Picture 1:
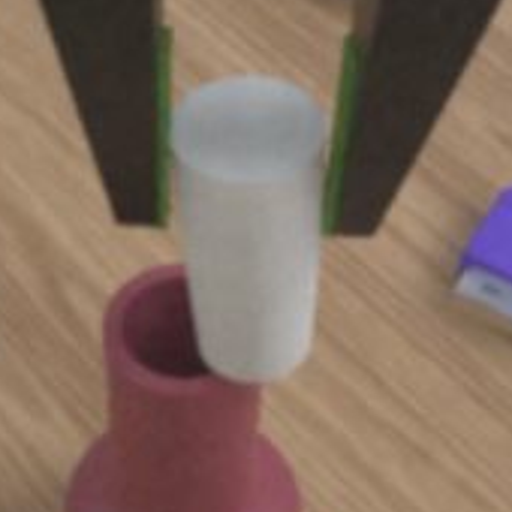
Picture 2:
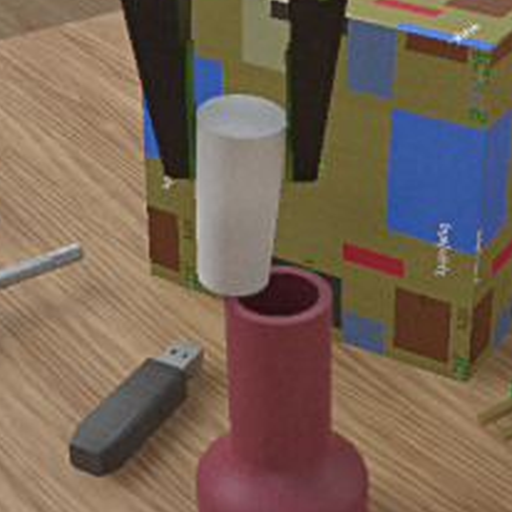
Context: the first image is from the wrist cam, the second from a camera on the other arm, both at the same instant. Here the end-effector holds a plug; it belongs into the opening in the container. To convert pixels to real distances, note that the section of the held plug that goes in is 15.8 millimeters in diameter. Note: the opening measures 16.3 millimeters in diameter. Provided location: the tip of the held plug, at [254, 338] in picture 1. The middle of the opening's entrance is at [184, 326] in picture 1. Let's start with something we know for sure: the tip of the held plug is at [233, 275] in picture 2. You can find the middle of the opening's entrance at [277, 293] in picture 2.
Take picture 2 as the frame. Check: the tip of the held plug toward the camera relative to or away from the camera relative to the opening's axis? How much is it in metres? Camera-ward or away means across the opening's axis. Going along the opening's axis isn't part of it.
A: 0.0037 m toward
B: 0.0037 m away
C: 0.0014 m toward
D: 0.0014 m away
B
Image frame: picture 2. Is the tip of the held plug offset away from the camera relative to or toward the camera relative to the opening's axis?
away
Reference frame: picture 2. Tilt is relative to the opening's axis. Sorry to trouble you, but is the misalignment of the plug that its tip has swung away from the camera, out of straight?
Yes
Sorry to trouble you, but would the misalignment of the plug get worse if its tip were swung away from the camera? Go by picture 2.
Yes
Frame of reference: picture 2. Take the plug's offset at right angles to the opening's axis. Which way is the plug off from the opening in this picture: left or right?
left
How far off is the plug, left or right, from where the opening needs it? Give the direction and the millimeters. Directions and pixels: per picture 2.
8.6 mm left
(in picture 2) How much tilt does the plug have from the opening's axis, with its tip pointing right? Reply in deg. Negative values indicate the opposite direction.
-4
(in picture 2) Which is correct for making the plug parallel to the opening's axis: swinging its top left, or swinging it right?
left
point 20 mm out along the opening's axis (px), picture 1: [185, 222]
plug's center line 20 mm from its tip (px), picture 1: [251, 227]
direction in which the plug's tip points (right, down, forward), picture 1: [0.09, 0.69, 0.72]
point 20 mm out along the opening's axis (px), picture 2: [277, 203]
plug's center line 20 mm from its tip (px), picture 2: [237, 187]
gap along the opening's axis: 0.0020 m
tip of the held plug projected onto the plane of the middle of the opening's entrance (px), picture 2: [233, 284]
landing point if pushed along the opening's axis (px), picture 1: [254, 347]
